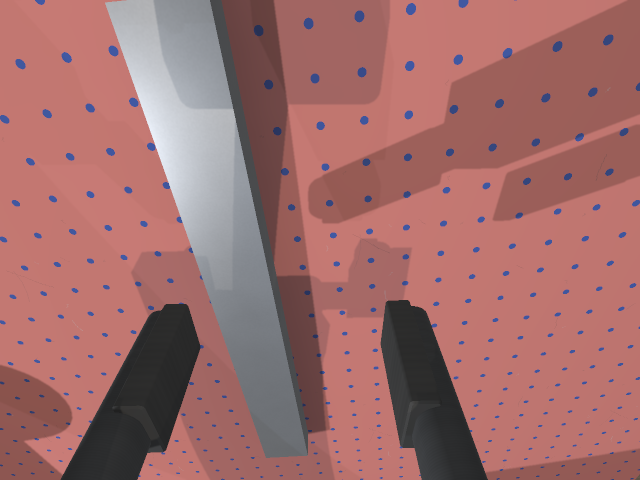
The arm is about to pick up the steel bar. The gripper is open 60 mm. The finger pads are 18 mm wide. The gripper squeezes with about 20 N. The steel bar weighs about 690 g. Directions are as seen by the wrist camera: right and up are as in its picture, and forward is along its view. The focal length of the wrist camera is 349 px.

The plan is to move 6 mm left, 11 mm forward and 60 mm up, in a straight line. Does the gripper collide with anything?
Yes.
